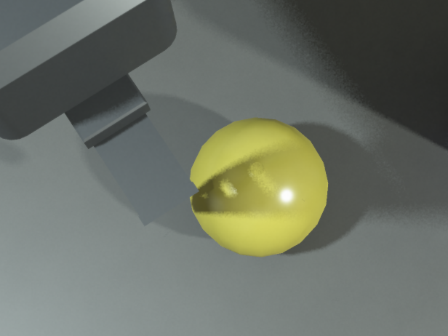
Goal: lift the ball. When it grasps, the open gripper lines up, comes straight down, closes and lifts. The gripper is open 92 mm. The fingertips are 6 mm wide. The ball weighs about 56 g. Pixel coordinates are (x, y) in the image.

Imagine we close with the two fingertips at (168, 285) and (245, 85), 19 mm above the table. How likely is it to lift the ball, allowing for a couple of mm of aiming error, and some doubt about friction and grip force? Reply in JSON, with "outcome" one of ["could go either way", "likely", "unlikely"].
{"outcome": "unlikely"}
